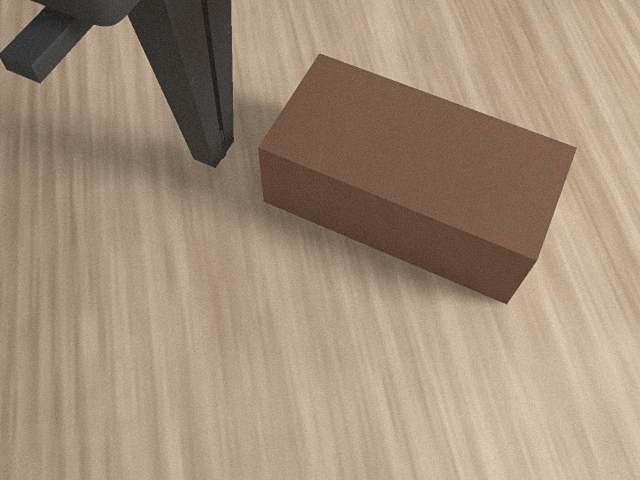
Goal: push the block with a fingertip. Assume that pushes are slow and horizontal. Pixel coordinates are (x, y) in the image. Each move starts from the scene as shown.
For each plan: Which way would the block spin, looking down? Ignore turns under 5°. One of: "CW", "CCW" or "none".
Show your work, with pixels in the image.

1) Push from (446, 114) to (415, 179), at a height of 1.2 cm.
Center of mass: (411, 176)
Looking along the push, its line passes 0.1 cm left of the center of mass.
That leaves almost no lever to turn it.
Answer: none

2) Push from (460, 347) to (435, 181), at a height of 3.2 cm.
Center of mass: (411, 176)
Looking along the push, its line passes 0.6 cm right of the center of mass.
Pushing on the right turns it counterclockwise.
Answer: CCW
